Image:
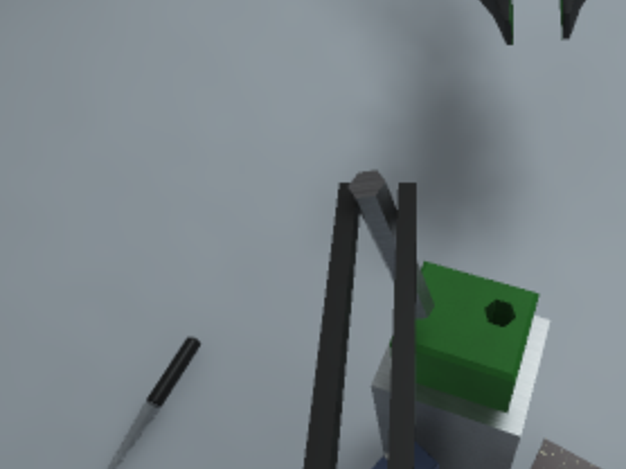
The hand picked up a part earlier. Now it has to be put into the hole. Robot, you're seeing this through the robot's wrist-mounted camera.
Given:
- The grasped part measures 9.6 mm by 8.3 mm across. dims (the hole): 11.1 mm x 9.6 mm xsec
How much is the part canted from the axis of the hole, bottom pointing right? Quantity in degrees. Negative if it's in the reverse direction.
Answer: 11

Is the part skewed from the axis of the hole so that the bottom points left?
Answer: No

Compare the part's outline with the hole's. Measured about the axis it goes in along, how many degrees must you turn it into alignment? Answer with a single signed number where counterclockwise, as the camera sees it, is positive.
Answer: -20 degrees

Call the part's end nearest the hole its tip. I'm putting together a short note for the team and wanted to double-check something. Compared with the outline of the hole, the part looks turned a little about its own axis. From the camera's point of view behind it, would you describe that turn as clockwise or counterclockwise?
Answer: Counterclockwise

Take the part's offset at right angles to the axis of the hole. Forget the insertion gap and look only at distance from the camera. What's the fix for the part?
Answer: Move it away from the camera.

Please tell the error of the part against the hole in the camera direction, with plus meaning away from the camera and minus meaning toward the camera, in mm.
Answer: -6.3 mm
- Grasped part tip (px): [420, 307]
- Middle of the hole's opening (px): [499, 313]
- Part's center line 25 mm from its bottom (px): [402, 265]
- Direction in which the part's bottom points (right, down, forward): [0.21, 0.60, 0.77]
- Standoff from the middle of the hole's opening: 10.3 mm
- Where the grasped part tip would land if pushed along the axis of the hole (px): [420, 323]
